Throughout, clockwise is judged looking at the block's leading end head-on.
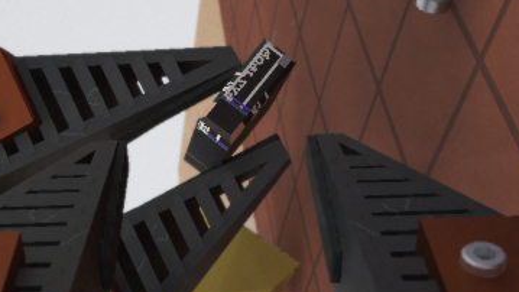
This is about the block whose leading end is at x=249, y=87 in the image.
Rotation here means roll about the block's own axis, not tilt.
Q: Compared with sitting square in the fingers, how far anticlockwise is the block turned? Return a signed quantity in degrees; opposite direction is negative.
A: 27.1
